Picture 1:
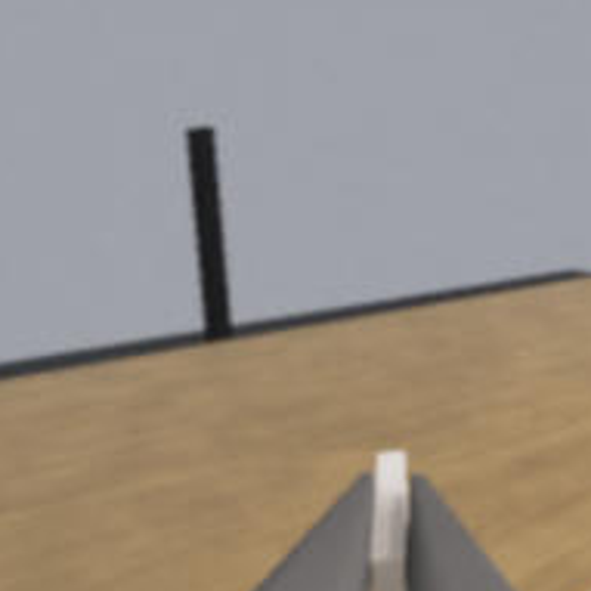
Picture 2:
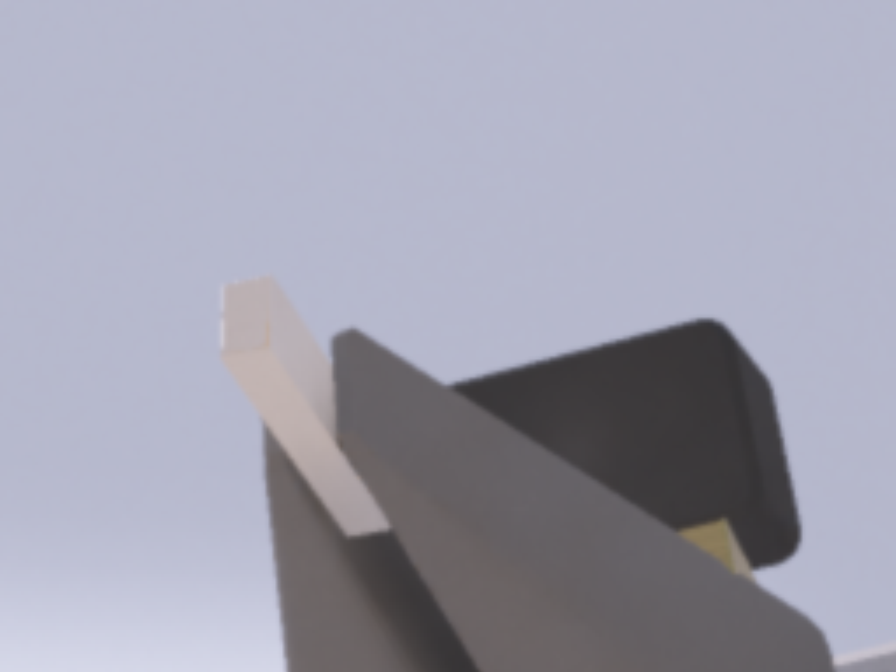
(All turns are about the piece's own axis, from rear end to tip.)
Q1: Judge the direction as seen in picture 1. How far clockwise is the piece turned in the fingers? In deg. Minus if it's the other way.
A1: -5
